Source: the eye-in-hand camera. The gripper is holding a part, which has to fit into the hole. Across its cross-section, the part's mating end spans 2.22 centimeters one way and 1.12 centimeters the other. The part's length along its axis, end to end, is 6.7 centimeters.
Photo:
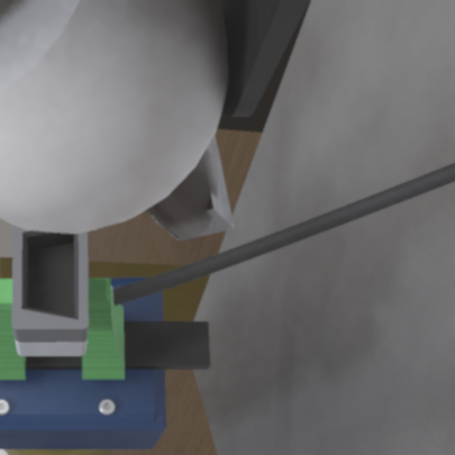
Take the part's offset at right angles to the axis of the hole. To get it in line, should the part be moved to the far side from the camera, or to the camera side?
To the camera side, 5.1 mm.

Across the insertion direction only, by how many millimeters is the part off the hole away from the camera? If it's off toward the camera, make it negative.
+5.1 mm

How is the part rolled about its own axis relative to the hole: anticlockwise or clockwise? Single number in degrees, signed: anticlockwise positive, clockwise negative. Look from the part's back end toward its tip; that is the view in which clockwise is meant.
8

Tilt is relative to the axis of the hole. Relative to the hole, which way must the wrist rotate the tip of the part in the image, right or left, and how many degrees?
Left, 34 degrees

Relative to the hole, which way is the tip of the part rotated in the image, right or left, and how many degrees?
Right, 34 degrees

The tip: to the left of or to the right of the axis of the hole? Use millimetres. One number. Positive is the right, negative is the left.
30.7

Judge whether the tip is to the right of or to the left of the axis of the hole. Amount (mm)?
30.7 mm right
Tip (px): (204, 197)
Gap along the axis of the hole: 36.4 mm
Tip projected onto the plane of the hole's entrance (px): (179, 268)
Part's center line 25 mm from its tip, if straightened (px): (230, 127)
